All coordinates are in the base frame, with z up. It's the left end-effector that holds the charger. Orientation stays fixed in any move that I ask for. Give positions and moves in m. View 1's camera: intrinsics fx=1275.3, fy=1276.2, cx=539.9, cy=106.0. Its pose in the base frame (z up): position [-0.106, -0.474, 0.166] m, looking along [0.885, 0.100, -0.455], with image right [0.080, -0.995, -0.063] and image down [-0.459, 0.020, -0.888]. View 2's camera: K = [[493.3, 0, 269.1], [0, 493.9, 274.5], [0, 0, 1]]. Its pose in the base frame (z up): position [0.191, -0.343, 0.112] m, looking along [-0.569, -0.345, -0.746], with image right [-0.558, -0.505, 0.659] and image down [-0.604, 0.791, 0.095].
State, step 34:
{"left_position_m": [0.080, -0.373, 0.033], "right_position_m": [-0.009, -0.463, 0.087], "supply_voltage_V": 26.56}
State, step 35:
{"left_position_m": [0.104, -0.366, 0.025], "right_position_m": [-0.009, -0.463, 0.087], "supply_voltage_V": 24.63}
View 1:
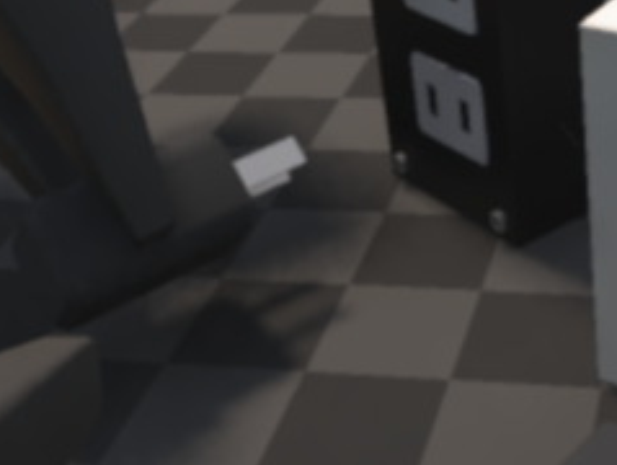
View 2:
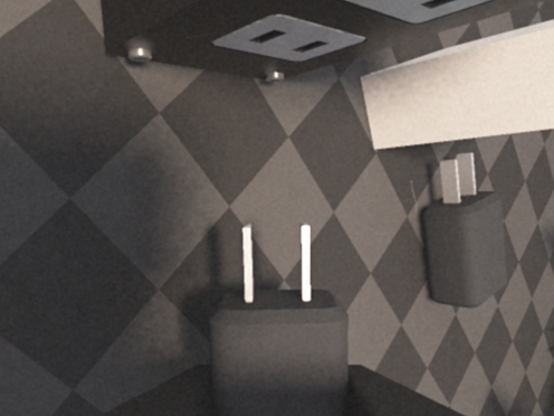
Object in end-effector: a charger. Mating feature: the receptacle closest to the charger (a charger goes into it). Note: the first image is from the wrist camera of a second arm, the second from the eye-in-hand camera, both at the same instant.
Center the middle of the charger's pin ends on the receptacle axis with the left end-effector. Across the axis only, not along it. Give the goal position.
[0.100, -0.370, 0.025]
